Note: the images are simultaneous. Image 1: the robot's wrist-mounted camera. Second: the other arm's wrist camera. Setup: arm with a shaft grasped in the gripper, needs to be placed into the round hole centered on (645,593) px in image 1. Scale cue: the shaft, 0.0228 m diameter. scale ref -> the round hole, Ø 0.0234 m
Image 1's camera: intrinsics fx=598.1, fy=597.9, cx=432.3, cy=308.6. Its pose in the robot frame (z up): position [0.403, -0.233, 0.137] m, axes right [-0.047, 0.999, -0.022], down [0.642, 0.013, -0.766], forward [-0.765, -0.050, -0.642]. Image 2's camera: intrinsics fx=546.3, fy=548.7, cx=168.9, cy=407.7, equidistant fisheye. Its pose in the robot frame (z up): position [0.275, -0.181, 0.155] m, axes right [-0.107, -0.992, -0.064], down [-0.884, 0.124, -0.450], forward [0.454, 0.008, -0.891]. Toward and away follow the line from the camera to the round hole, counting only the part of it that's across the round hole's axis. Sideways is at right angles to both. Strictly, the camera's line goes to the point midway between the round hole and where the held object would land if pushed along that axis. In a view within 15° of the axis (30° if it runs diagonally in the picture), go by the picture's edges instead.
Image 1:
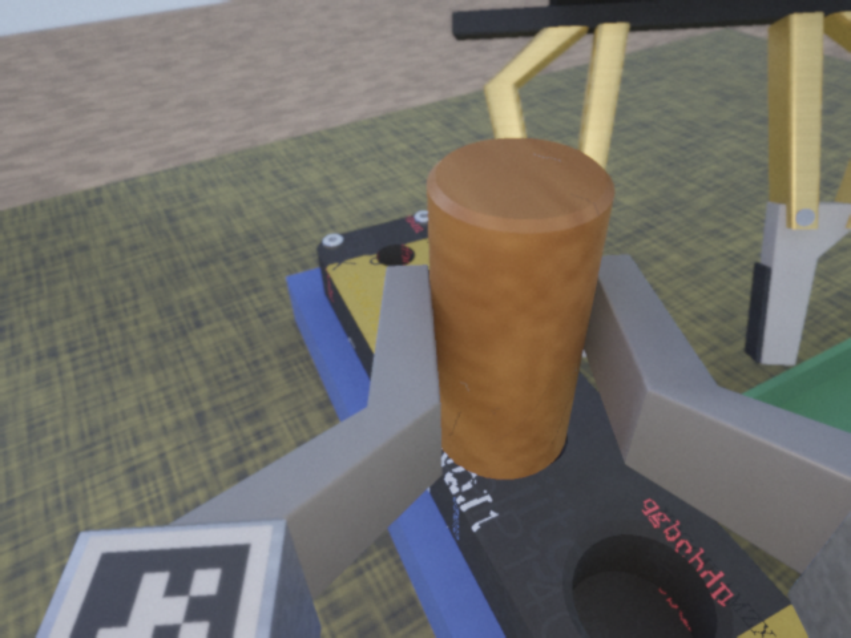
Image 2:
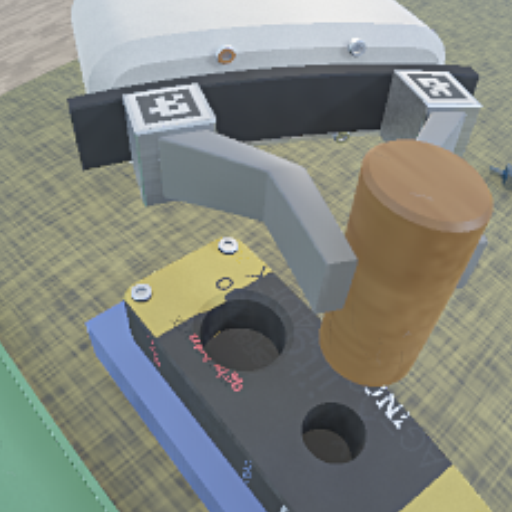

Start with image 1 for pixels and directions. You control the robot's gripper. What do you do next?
Move the shaft 29.2 mm right and 11.3 mm toward the camera. Then push it straight in.
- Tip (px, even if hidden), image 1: (499, 426)
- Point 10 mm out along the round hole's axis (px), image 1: (658, 564)
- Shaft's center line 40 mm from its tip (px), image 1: (515, 232)
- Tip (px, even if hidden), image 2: (366, 345)
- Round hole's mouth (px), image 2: (243, 329)
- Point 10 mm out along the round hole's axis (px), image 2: (245, 306)
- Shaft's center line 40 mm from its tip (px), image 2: (417, 215)
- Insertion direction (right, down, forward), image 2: [0.06, 0.45, 0.89]
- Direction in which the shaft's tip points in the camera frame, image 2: [0.07, 0.46, 0.89]
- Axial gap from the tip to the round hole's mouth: 18.0 mm
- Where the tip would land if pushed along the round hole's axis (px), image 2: (349, 384)
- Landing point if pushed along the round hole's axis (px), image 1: (494, 485)
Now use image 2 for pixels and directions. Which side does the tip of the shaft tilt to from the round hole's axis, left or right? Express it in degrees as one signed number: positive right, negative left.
0
